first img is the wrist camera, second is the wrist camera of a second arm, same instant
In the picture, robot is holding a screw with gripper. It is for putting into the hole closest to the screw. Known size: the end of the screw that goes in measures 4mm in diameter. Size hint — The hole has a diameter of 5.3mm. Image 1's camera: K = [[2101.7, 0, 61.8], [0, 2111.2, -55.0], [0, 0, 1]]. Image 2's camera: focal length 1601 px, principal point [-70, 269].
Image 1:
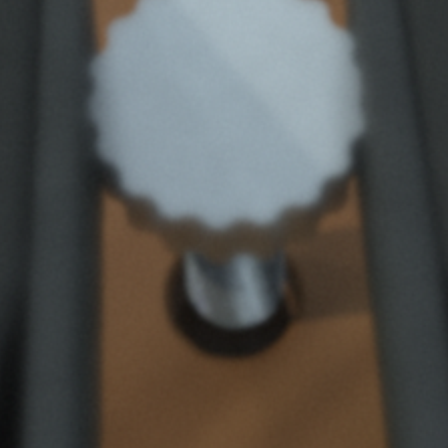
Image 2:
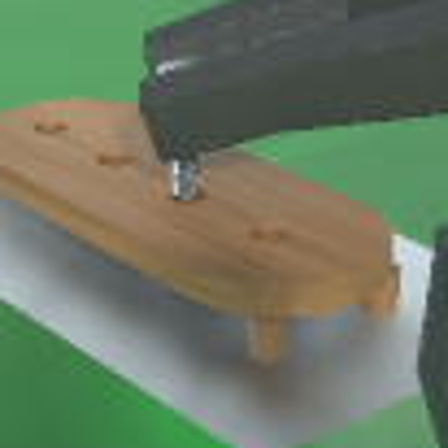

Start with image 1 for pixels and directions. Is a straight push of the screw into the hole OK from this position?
Yes. It's lined up and straight, so guide it straight in.
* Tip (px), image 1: [236, 284]
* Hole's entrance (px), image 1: [233, 295]
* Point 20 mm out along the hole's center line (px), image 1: [235, 82]
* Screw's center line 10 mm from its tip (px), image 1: [231, 194]
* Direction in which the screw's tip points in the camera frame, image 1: [0.09, 0.48, 0.87]
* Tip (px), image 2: [184, 192]
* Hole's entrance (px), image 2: [187, 194]
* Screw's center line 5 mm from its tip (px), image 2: [186, 161]
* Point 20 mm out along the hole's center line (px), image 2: [190, 64]
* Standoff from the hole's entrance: 0.2 mm
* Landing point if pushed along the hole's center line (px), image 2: [184, 194]
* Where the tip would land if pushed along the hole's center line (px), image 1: [236, 285]
